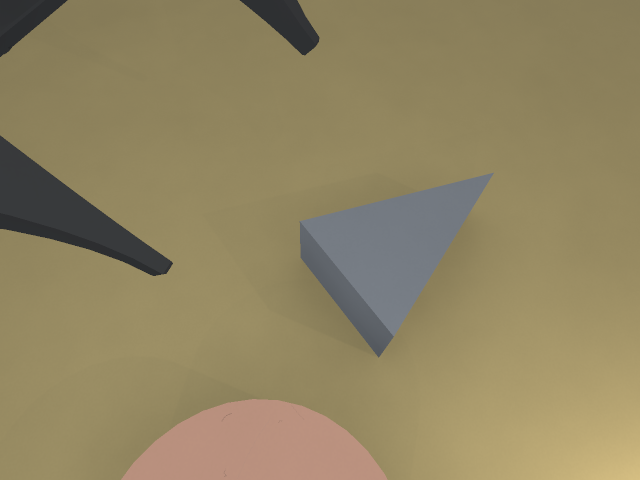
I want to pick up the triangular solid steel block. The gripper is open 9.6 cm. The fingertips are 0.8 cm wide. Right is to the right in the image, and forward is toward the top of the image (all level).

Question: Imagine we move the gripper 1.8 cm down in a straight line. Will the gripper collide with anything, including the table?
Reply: No
